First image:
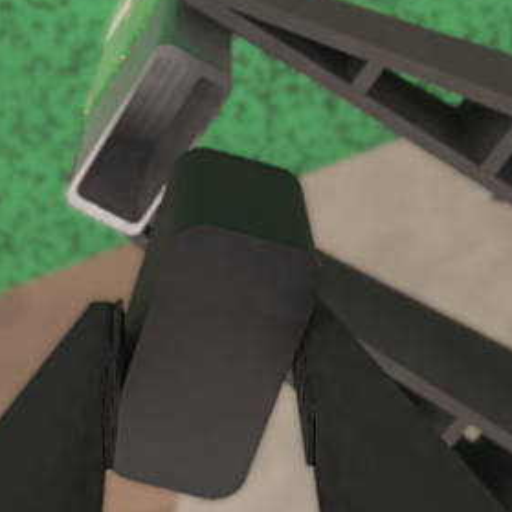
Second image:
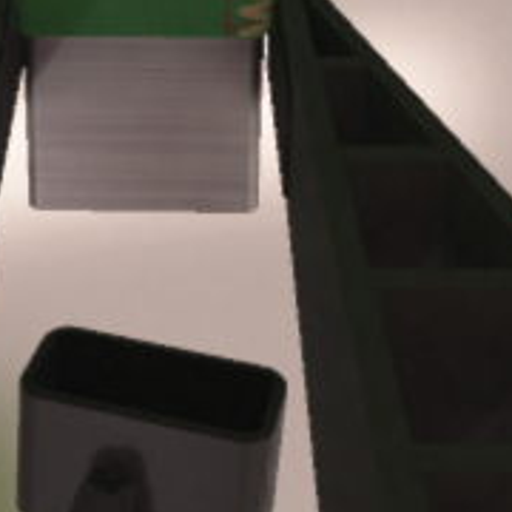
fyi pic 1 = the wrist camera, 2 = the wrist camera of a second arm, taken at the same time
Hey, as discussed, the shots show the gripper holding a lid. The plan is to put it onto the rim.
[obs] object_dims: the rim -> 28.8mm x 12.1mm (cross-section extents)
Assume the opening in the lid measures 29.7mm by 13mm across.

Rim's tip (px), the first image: [148, 142]
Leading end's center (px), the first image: [206, 273]
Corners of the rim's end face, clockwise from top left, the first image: [161, 39], [239, 82], [135, 238], [62, 200]
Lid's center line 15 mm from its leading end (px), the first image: [208, 343]
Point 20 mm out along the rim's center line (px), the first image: [136, 214]
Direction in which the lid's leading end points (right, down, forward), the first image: [0.02, -0.33, 0.94]
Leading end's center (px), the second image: [154, 380]
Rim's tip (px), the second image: [144, 187]
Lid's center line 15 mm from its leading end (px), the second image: [147, 473]
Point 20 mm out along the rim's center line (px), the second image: [144, 317]
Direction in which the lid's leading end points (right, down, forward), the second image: [0.06, -0.91, -0.42]
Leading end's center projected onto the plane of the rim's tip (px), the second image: [154, 233]
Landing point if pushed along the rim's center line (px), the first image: [210, 188]
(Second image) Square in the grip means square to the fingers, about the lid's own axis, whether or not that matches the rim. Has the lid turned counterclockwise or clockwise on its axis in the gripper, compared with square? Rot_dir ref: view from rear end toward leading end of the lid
Clockwise
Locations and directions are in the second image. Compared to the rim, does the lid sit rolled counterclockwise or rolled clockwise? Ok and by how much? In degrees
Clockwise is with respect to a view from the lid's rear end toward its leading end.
Counterclockwise, 14 deg
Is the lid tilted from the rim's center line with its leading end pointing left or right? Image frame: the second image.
Right
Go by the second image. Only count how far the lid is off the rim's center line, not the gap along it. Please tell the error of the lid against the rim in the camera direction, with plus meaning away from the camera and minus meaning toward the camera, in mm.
-11 mm
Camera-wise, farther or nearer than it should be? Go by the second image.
Nearer
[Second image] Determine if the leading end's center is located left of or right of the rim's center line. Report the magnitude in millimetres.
Right, 1 mm
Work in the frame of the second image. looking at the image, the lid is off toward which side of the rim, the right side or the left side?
the right side
